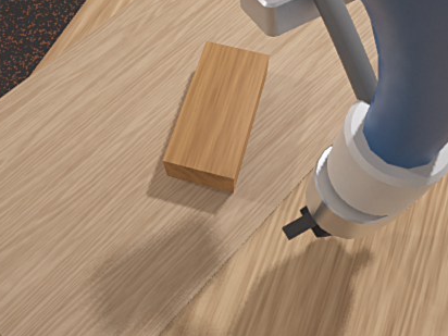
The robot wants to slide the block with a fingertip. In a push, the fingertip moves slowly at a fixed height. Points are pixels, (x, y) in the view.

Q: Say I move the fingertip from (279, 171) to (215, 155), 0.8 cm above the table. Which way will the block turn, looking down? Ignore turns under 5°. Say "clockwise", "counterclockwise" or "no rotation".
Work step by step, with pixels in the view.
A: In the view, it goes mostly left.
The center of mass is at (219, 114).
The push's line passes below the center of mass.
Pushing left, below the center of mass, turns it clockwise.
Answer: clockwise
